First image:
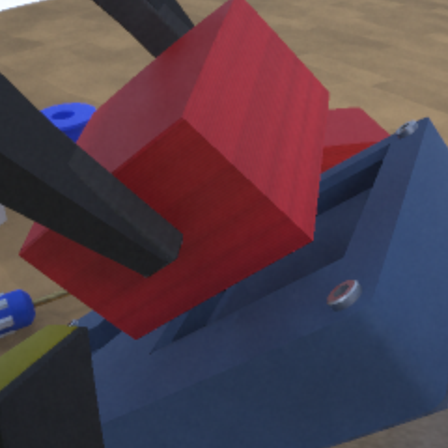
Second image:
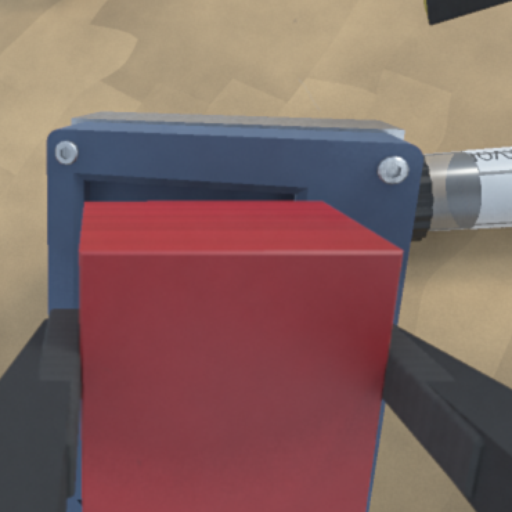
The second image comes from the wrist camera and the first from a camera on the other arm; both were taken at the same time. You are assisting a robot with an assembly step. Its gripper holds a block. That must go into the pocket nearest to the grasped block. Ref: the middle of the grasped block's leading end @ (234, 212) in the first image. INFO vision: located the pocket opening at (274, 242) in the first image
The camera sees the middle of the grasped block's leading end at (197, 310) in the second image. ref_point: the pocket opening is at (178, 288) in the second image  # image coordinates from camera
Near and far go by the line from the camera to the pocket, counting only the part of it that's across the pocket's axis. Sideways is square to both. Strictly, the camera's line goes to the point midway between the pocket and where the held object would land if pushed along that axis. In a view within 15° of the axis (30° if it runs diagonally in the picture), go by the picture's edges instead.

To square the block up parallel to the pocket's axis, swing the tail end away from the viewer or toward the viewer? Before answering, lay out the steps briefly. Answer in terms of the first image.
If it were straight, the block would be seen about 79° from end-on
It's seen about 66° from end-on
Its tail end leans 79 - 66 = 13° toward the viewer, so its leading end points away from the viewer
Answer: away
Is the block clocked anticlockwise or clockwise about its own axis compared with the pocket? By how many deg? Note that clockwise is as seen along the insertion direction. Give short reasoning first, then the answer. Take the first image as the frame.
Across its leading end, its midline runs from (161, 259) to (323, 157)
Matched to the pocket, that would run from (161, 258) to (323, 158)
So it's rolled about 1° anticlockwise
Answer: anticlockwise, 1°
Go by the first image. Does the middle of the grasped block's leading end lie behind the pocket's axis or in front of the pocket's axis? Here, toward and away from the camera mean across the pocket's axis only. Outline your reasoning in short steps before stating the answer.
The first image: leading end at (234, 212), pocket at (274, 242)
The second image: leading end at (197, 310), pocket at (178, 288)
Let g be the gap along the axis, d the offset away from the first image's camera, and s the offset to the right in the first image
s ≈ -2.7 mm
In the first image it looks 10.2 mm out along the axis: 0.97 g + 0.26 d = 10.2
In the second image it looks 5.4 mm across the axis (right is positive): -0.65 d - 0.76 s = 5.4
Solving: g = 11.9 mm, d = -5.2 mm
Answer: in front
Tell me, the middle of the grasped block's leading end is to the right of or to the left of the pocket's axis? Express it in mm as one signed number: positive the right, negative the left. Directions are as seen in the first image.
-2.7
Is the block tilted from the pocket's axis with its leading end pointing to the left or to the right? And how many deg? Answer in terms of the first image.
right, 9°
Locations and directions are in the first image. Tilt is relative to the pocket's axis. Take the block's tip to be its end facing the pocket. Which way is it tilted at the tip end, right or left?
right
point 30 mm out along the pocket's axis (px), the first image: (192, 136)
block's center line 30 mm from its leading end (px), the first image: (132, 119)
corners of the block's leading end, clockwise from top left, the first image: (182, 192), (331, 94), (314, 242), (137, 341)
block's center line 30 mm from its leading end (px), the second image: (229, 389)
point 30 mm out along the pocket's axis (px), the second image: (156, 347)
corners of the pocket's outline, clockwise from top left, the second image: (81, 181), (297, 196), (276, 397), (80, 365)
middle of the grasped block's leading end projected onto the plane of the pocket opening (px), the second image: (203, 289)
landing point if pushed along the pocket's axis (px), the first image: (268, 254)
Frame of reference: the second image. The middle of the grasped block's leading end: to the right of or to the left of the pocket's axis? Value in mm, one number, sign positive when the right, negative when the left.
+5.5
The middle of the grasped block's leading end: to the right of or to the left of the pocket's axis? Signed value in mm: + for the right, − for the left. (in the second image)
+5.5
